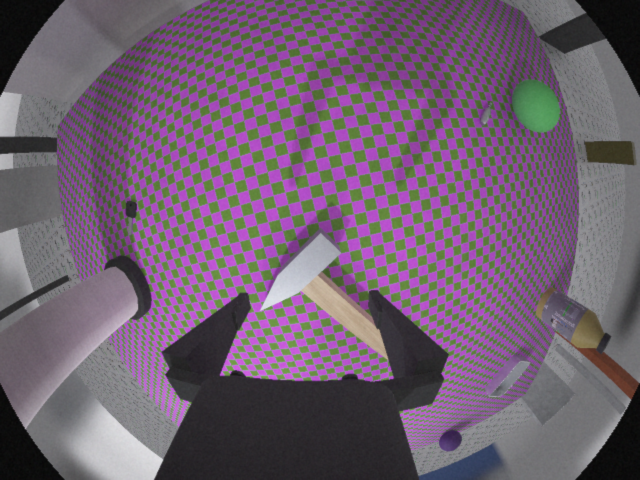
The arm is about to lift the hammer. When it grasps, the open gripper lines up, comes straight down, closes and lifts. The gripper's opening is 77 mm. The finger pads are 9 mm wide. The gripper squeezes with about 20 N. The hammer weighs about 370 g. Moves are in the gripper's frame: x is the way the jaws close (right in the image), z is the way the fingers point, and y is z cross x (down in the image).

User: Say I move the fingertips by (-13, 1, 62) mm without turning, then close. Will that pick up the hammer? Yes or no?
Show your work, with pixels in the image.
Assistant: Open fingertips: (256, 269) and (340, 267)
Their height above the table: 13 mm
Way in: clear.
The fingers overlap it by 11 mm from their tips.
Width at the pads: 41 mm
Once gripped, the pads press on it about 30° from head-on.
Weight: about 370 g
Center of mass: (308, 275), 8 mm horizontally from the middle of where it's gripped
The pads can hold that.
Answer: Yes

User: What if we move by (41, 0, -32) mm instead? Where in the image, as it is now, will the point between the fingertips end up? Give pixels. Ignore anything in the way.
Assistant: (384, 327)

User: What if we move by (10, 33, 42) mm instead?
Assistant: (324, 309)

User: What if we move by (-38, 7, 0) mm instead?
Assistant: (251, 309)
